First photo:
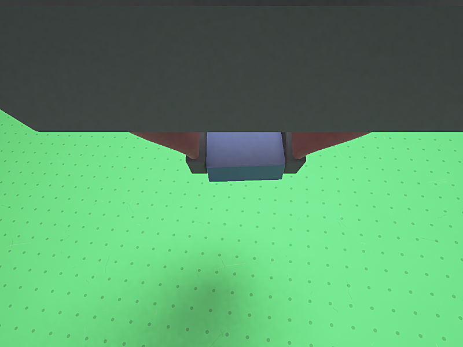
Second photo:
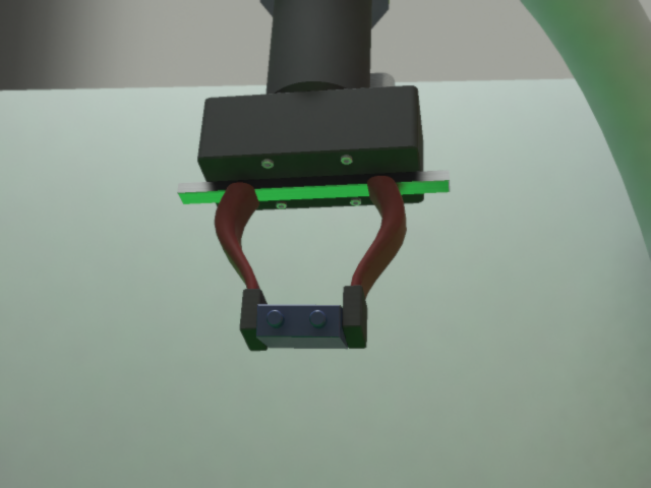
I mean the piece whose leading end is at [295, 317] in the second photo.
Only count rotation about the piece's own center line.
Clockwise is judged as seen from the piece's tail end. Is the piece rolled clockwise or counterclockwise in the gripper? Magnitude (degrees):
counterclockwise, 1.7 degrees
